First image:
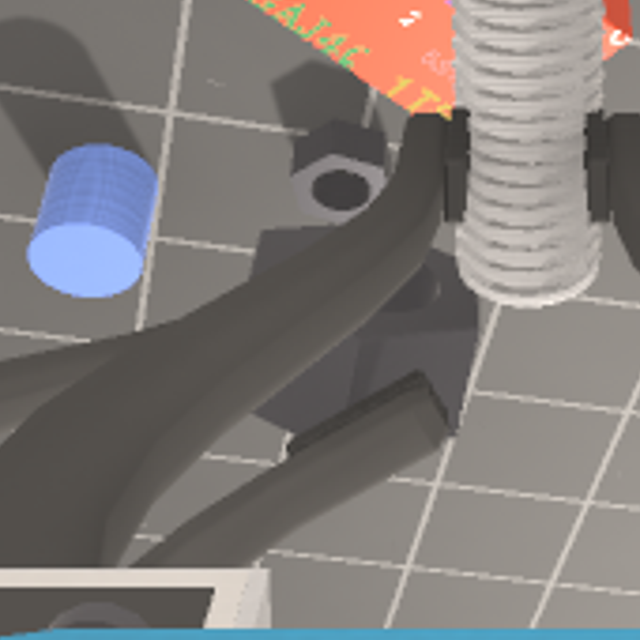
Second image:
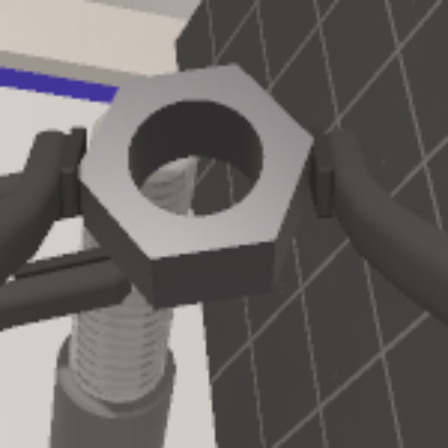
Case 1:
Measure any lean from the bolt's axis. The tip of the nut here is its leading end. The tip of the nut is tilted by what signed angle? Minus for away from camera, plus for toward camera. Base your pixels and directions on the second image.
-14°
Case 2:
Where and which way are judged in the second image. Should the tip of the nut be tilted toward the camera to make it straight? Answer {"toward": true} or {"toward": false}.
{"toward": true}
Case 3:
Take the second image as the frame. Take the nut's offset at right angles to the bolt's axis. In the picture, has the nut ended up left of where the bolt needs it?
No
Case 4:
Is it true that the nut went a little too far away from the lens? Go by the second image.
No
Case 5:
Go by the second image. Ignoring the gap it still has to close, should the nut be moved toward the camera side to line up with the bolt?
No
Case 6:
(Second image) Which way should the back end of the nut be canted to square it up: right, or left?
It should be canted right.
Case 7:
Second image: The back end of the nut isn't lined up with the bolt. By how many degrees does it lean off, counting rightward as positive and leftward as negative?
-6°
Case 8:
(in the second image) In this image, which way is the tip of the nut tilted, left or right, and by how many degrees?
Right, 6 degrees
